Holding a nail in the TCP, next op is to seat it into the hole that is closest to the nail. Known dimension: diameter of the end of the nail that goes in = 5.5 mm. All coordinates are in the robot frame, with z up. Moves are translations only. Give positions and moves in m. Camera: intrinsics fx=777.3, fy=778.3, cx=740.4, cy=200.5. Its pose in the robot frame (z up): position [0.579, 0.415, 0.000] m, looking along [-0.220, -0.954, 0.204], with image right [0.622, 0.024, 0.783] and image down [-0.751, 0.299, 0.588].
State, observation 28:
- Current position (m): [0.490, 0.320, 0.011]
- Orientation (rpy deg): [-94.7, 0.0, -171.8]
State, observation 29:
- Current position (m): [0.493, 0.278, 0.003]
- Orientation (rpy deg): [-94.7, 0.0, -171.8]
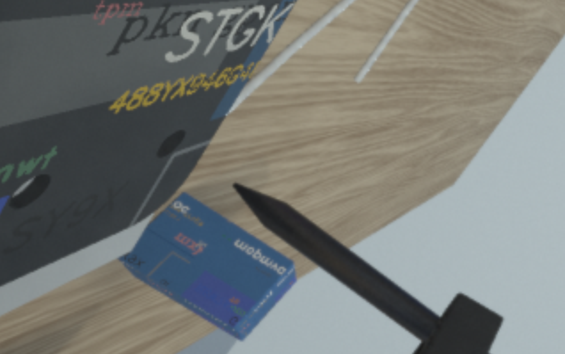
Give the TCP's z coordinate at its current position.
0.003 m

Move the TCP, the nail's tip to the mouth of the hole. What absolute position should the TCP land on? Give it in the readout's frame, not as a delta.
[0.493, 0.278, -0.009]

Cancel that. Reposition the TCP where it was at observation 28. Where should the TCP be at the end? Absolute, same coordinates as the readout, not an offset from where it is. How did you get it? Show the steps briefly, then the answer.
Now at [0.493, 0.278, 0.003]
Move by [-0.003, 0.042, 0.008]
x: 0.493 - 0.003 = 0.490
y: 0.278 + 0.042 = 0.320
z: 0.003 + 0.008 = 0.011
=> [0.490, 0.320, 0.011]
